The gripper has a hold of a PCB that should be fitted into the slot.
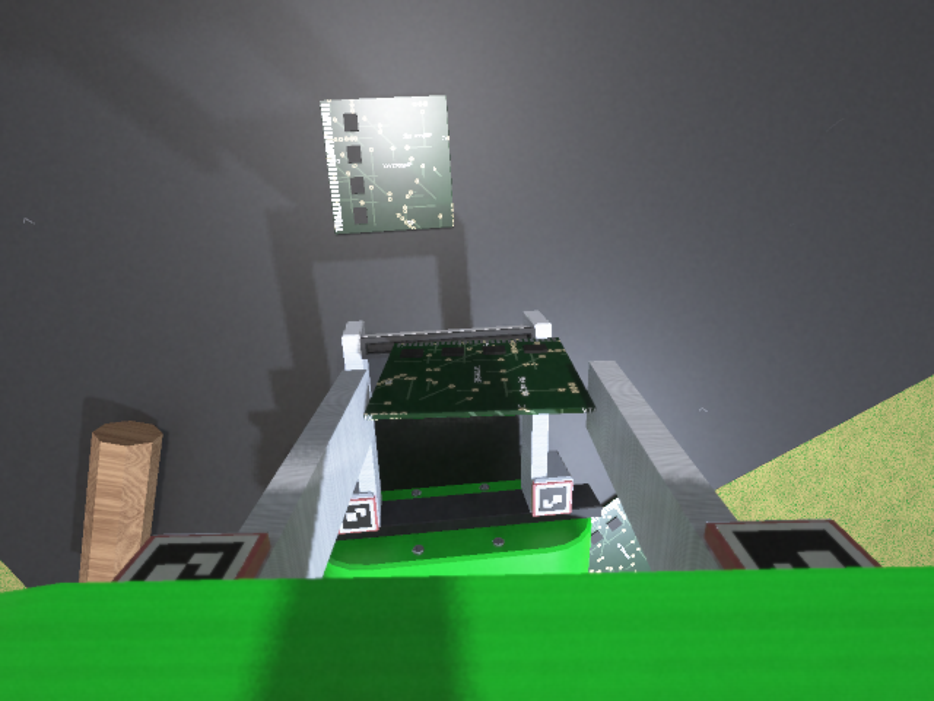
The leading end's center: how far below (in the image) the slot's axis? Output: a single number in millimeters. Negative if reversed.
-0.8
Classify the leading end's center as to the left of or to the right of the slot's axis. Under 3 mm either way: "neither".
Right
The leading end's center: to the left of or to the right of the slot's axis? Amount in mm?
9.4 mm right
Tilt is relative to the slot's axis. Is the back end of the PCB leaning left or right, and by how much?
Left, 6°
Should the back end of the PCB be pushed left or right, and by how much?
Right, 6°
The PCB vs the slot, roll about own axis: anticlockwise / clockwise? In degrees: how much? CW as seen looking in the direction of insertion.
0°
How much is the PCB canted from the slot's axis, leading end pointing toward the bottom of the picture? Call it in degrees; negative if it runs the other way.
-14
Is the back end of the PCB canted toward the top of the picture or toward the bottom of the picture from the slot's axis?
Down
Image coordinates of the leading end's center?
(476, 342)
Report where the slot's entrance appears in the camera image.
(449, 343)
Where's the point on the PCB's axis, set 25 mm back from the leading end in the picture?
(476, 366)
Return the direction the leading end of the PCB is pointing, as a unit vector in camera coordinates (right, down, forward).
[0.03, -0.34, 0.94]
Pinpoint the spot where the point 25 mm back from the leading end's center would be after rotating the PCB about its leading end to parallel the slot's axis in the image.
(485, 348)
